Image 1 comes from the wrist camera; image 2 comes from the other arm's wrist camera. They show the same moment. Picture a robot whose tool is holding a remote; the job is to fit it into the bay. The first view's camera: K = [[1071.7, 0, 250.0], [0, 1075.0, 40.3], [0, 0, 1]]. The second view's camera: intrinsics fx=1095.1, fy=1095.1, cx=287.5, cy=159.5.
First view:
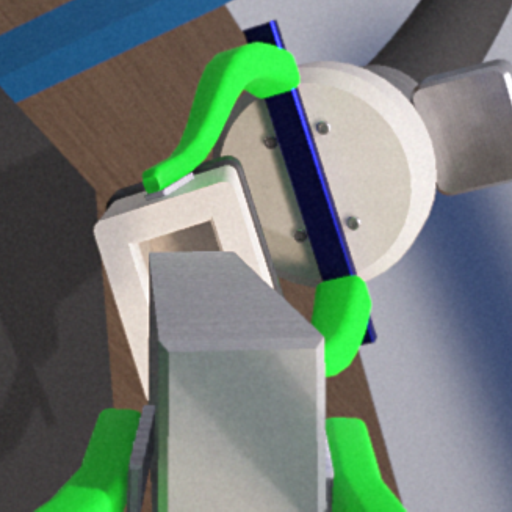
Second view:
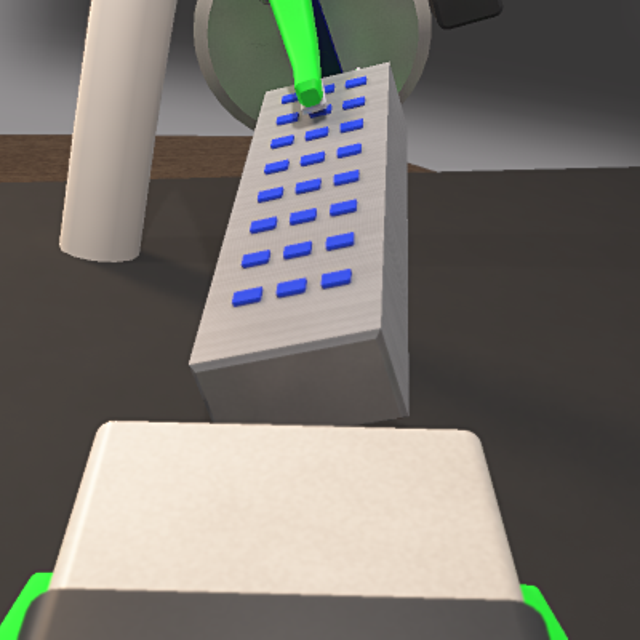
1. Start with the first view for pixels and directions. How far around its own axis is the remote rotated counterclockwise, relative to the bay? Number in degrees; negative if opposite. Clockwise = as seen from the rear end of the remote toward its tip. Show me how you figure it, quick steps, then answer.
Across its tip, its midline runs from (153, 329) to (228, 328)
Matched to the bay, that would run from (155, 341) to (226, 316)
So it's rolled about 18° clockwise
Answer: -18
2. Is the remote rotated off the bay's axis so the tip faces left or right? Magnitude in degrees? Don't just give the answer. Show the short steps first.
Tip at (191, 328)
50 mm back along its center line: (206, 377)
If it were straight, that would be at (173, 416)
The difference has a component of 32.3 px right
At about 6.3 px/mm, that's 32.3 / 6.3 = 5.1 mm
Its rear end leans asin(5.1 / 50) = 6° that way, so its tip points left
Answer: 6° left
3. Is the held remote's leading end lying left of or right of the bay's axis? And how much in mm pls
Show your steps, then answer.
Tip at (191, 328), bay at (192, 299)
Gap along the axis ≈ 32.4 mm
Pushed straight in, it lands at (198, 290)
Its miss has a component of 6.0 px right
Scale that way ≈ 4.25 px/mm
Offset = 6.0 / 4.25 = 1.4 mm
Answer: 1.4 mm right
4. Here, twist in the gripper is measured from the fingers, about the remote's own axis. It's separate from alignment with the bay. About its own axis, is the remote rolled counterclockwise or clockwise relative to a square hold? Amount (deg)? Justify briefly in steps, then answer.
Across its tip, its midline runs from (153, 329) to (228, 328)
Square in the fingers, that would run from (153, 327) to (228, 329)
So it's rolled about 3° counterclockwise
Answer: 3° counterclockwise
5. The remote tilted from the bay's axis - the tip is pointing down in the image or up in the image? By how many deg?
7° down
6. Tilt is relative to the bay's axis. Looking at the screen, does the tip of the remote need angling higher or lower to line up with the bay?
Higher
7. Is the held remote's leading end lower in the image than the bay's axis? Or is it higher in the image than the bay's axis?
higher
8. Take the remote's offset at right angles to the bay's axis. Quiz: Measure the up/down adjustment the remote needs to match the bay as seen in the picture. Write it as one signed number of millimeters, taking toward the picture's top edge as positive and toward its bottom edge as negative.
-2.1 mm
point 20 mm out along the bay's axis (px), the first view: (187, 322)
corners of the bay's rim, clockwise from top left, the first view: (132, 245), (210, 220), (252, 353), (175, 378)
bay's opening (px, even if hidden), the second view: (285, 540)
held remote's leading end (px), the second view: (298, 394)
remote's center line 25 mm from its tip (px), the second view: (310, 304)
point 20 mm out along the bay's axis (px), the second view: (287, 451)
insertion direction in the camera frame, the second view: [-0.01, 0.33, -0.94]
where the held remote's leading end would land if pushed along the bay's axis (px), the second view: (298, 528)
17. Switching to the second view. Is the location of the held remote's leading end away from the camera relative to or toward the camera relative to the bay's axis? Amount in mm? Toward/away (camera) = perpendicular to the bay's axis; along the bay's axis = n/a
2.0 mm toward
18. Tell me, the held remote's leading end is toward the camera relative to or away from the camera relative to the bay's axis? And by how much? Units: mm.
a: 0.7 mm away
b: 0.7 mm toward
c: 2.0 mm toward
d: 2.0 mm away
c
